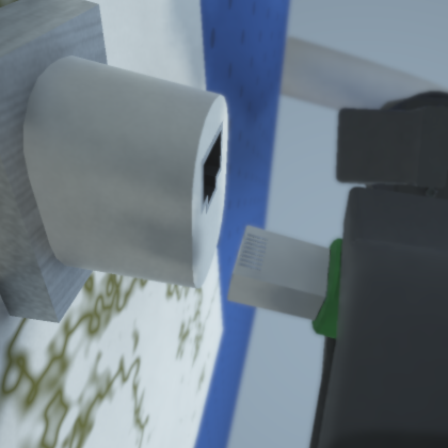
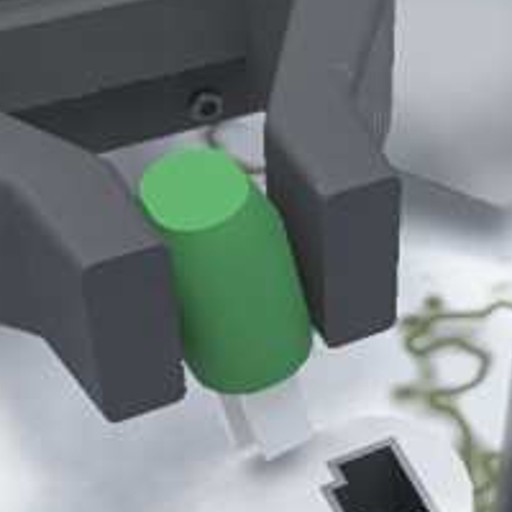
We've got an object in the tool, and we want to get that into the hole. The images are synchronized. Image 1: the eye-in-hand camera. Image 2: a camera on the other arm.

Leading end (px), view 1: [236, 261]
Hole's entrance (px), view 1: [212, 166]
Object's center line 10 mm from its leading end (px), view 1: [295, 276]
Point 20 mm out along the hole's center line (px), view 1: [330, 193]
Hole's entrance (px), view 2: [383, 489]
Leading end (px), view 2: [271, 418]
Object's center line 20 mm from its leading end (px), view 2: [235, 310]
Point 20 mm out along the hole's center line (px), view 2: [372, 382]
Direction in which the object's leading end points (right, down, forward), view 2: [0.08, 0.62, 0.78]
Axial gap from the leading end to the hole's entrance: 6.7 mm
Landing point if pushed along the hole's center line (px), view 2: [277, 452]
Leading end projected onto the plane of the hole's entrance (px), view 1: [194, 253]

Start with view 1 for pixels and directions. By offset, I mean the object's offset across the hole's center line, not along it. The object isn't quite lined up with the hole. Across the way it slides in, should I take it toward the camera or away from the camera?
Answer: away

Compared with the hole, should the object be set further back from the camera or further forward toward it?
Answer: Further back

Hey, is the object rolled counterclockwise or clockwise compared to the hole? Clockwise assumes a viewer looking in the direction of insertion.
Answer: Counterclockwise

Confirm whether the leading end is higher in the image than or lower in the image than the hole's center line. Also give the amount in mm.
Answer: 14.5 mm lower

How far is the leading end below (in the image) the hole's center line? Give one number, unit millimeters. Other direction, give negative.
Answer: 14.5

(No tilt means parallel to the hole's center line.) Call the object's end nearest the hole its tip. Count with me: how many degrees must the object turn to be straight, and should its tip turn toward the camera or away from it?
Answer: 3 degrees, away from the camera.

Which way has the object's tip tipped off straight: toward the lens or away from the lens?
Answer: Toward the lens, by 3°.

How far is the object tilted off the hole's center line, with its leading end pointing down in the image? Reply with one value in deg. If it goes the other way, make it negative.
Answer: -4

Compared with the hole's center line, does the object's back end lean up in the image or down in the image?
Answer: Down
